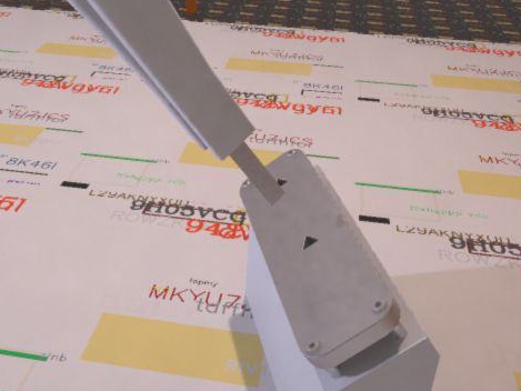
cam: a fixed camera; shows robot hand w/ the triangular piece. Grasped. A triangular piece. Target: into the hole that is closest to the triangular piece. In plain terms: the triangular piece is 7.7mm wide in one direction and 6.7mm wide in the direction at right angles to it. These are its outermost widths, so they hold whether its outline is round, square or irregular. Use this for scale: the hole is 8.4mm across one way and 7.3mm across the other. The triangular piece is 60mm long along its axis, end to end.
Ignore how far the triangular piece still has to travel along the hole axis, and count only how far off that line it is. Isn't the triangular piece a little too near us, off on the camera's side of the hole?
No
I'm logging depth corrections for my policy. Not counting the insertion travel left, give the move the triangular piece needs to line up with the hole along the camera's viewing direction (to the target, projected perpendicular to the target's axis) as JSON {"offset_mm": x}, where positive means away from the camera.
{"offset_mm": -1.4}
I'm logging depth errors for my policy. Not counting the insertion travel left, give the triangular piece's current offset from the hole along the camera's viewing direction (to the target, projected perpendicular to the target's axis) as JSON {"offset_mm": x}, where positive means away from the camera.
{"offset_mm": 1.4}
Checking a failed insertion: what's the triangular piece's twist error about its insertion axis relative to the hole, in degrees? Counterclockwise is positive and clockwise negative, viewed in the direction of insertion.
18.1°
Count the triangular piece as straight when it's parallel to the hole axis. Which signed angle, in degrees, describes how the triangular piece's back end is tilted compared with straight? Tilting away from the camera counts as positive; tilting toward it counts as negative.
-10.4°
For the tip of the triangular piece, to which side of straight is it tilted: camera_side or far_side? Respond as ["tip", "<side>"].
["tip", "far_side"]
